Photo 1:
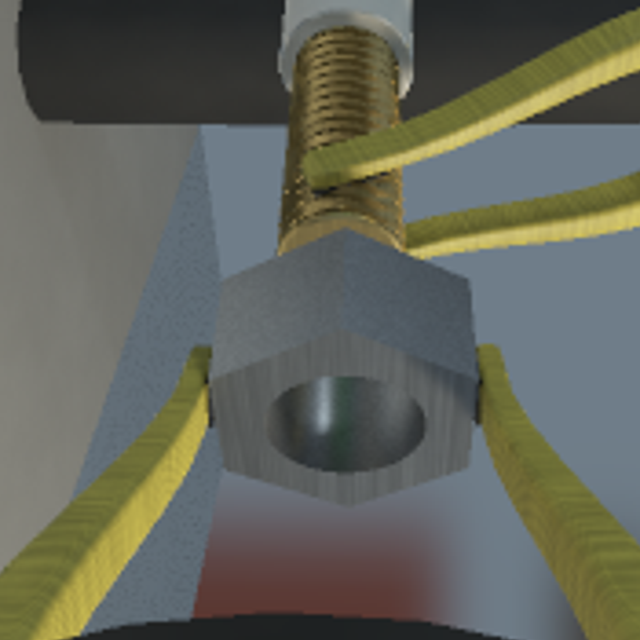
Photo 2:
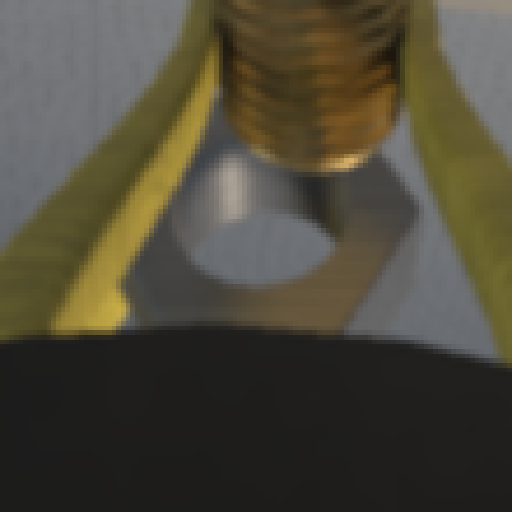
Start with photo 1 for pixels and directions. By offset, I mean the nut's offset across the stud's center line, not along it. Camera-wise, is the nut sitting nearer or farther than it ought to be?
nearer
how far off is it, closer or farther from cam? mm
closer, 7.5 mm
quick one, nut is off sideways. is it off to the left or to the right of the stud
to the right
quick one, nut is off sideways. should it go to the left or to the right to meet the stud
to the left
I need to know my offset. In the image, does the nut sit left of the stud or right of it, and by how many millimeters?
Right of it, 1.6 mm
